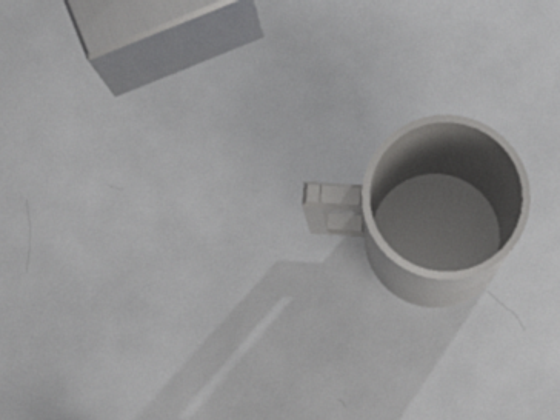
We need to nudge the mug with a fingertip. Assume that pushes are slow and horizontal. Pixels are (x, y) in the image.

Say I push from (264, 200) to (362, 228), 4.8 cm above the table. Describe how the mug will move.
It slides, and turns counterclockwise by about 20° (seen from above).
